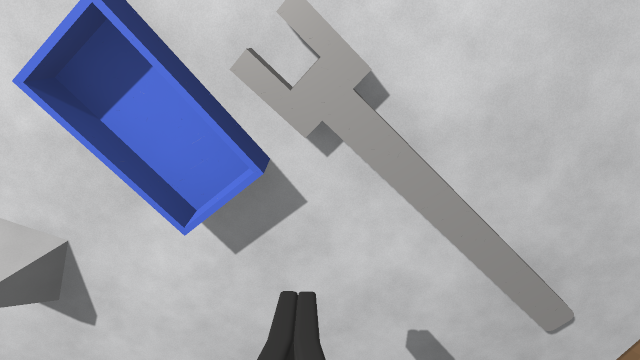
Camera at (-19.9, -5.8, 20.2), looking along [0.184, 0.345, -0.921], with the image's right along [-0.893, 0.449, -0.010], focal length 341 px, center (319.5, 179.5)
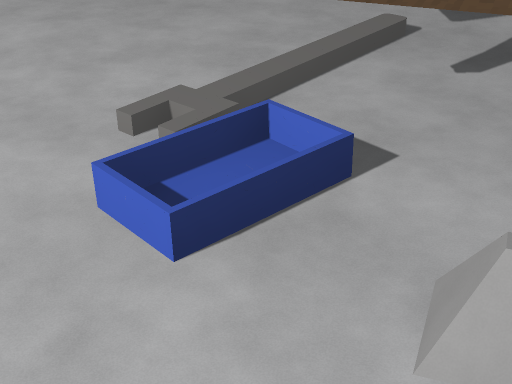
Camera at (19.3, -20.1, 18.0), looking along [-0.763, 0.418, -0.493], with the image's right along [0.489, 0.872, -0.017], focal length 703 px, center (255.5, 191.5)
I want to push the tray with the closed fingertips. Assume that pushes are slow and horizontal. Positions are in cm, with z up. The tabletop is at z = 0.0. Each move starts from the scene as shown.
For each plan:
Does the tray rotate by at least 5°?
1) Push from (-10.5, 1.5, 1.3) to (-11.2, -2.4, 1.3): Yes.
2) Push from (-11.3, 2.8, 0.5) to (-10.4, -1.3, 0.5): No.
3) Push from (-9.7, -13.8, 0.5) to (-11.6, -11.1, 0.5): Yes.
